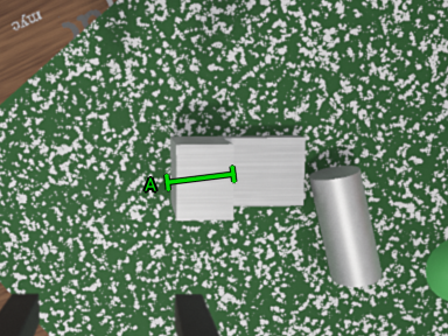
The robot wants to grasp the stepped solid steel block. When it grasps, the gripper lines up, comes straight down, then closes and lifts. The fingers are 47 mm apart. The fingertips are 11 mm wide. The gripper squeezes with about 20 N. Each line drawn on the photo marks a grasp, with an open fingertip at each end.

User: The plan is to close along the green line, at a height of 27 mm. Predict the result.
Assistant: It's held firmly, and lifts cleanly.
